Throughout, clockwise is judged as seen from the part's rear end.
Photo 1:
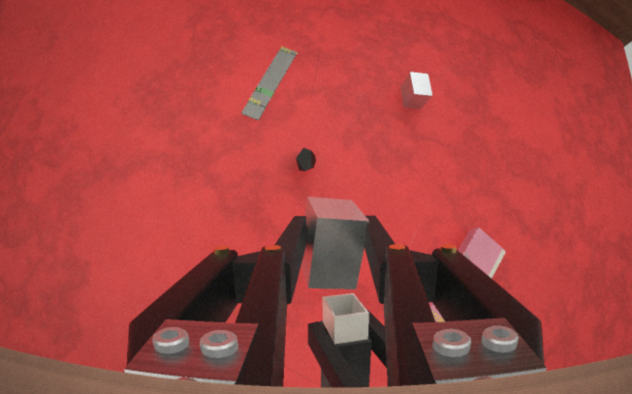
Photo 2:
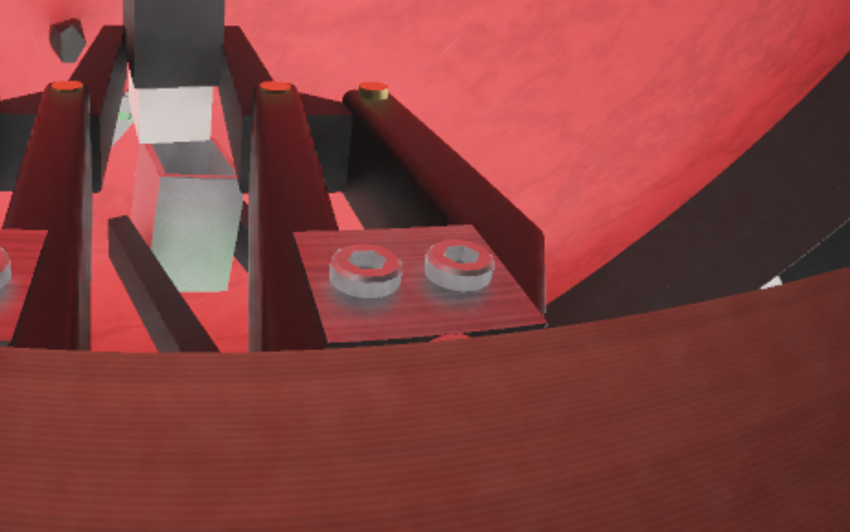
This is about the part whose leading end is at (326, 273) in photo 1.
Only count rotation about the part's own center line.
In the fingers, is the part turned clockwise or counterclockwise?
Counterclockwise
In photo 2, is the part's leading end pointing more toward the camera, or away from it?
Toward
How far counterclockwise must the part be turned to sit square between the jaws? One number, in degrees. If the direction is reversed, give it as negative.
-12
